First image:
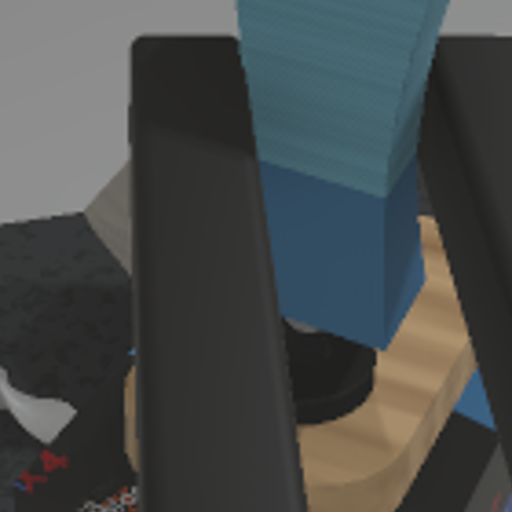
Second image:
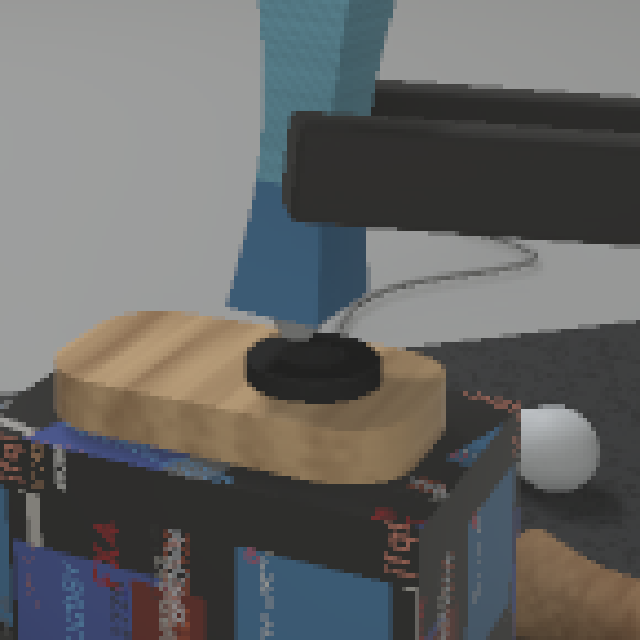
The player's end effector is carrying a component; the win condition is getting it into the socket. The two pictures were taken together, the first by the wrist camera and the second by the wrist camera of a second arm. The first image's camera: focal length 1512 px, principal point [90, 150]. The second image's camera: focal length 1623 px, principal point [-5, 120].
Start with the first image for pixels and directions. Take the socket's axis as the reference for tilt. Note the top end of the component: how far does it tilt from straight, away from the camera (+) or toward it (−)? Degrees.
-6°
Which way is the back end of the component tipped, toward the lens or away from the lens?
Toward the lens
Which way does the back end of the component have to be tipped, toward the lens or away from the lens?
Away from the lens
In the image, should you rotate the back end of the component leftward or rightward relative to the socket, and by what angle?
Leftward, 3°
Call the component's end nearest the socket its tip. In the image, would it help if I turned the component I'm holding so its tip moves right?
Yes
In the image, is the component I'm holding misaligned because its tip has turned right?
No
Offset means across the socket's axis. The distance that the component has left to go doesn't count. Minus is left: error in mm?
2.1 mm
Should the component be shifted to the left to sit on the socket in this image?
Yes
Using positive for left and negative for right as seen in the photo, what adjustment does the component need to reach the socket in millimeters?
+2.1 mm
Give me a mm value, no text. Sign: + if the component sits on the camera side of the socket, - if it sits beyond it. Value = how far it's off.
-2.8
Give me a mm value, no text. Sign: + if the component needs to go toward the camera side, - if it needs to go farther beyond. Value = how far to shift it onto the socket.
2.8
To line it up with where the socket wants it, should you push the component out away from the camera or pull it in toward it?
Pull in
